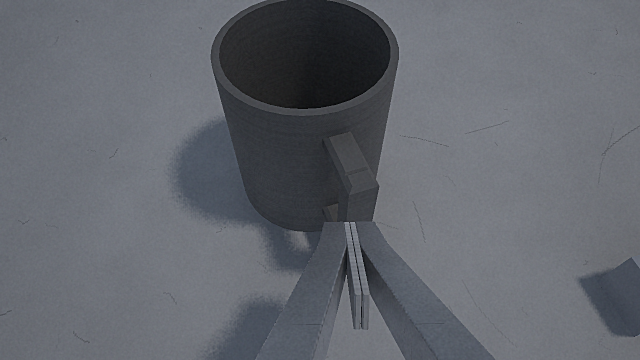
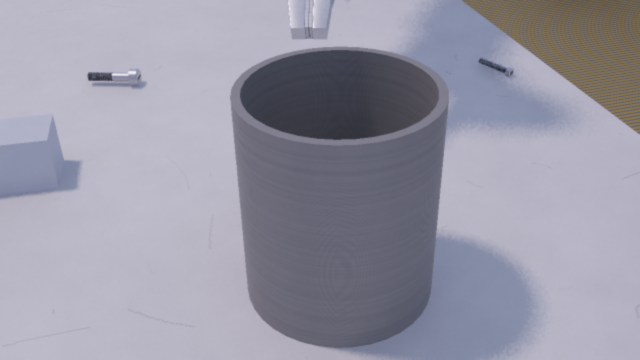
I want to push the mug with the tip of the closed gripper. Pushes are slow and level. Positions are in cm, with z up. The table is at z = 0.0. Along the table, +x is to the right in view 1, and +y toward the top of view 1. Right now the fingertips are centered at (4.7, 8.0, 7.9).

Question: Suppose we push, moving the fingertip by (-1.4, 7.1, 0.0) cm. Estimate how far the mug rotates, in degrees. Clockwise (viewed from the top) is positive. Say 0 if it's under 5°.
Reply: 0

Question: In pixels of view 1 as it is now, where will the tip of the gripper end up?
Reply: (310, 87)

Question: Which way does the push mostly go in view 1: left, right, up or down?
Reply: up

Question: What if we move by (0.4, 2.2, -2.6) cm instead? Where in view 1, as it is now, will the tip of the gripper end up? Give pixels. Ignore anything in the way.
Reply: (352, 218)

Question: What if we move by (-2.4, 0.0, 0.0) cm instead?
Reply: (277, 236)

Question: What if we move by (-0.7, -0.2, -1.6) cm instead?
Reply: (326, 261)
